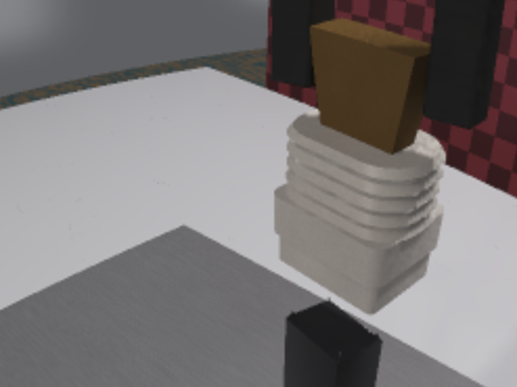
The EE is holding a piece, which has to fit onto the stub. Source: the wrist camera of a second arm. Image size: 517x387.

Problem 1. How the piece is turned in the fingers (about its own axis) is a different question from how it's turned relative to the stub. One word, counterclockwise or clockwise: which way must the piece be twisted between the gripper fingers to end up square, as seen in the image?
counterclockwise
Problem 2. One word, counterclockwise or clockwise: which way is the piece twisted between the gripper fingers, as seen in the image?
clockwise
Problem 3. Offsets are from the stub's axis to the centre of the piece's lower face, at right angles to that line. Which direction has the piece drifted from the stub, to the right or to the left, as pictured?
It has drifted to the right.
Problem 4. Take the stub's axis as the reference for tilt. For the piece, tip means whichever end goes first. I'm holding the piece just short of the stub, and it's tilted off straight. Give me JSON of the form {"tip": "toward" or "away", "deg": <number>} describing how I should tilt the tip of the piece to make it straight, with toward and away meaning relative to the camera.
{"tip": "toward", "deg": 6.2}
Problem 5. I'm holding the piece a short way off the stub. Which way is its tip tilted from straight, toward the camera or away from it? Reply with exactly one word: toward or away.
away
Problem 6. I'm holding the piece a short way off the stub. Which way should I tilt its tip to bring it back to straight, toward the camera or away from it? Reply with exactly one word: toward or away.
toward
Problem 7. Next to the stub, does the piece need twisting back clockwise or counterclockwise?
clockwise
